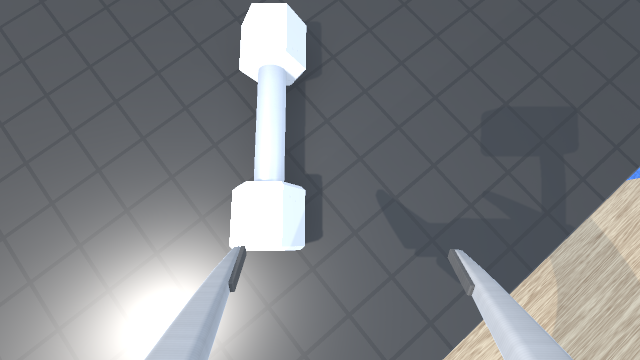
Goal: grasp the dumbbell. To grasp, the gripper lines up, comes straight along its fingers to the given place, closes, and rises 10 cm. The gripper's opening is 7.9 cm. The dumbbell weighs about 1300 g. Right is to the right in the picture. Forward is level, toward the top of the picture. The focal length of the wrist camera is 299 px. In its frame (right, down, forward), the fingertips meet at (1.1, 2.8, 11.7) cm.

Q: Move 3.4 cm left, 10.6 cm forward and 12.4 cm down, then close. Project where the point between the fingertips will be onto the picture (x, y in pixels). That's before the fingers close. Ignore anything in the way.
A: (293, 120)

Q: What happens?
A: It's held firmly, and lifts cleanly.
